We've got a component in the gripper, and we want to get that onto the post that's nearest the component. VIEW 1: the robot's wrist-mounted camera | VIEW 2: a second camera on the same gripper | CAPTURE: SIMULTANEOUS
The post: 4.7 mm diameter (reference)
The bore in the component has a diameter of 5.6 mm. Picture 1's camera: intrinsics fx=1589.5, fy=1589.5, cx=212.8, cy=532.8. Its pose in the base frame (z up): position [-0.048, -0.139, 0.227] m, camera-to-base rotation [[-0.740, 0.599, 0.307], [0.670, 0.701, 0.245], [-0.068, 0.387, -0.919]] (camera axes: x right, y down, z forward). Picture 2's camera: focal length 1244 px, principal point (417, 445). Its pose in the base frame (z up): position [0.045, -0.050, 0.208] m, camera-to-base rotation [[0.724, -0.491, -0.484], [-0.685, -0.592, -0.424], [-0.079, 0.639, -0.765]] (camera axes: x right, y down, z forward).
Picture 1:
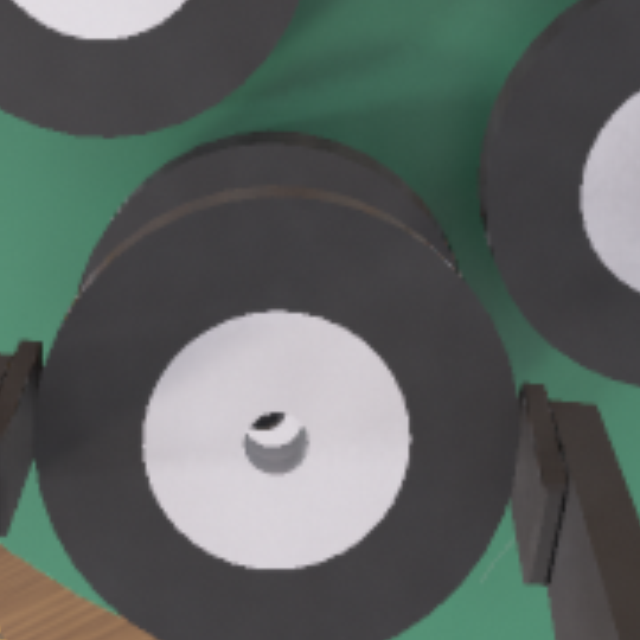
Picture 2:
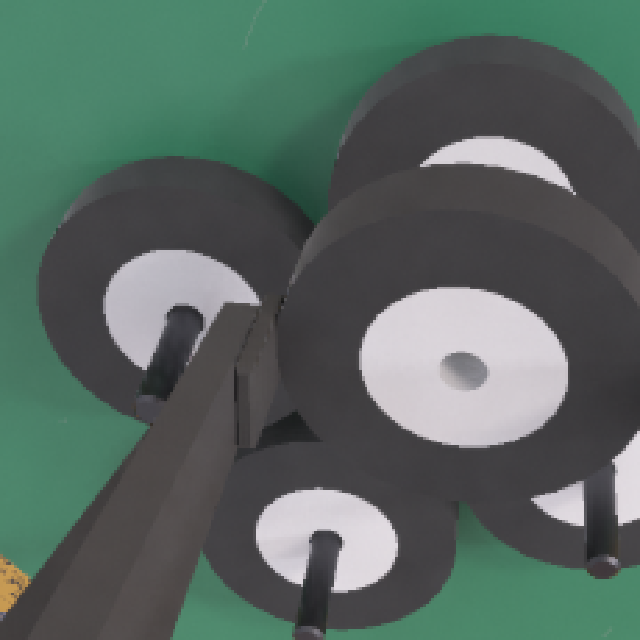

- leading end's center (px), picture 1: (272, 417)
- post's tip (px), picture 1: (261, 409)
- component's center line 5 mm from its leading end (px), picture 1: (274, 431)
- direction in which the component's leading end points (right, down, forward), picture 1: [0.00, -0.31, 0.95]
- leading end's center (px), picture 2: (472, 318)
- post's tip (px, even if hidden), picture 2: (482, 308)
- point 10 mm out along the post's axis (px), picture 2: (479, 358)
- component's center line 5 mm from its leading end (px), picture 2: (467, 346)
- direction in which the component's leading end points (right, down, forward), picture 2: [0.14, -0.69, 0.71]
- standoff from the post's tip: 2.2 mm
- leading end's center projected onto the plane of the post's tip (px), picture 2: (473, 308)
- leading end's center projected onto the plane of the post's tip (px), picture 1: (273, 409)
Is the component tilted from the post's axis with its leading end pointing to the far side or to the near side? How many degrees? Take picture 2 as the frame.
near side, 5°
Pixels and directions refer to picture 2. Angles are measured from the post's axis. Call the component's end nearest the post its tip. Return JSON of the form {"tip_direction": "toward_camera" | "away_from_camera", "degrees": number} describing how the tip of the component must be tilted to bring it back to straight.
{"tip_direction": "away_from_camera", "degrees": 5}
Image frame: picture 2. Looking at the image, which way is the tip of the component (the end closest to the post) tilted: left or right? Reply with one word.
right
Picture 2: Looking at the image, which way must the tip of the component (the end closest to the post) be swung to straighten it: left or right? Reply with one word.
left
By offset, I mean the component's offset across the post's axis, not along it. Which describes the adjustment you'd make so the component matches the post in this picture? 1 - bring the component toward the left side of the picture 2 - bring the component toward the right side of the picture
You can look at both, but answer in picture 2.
2
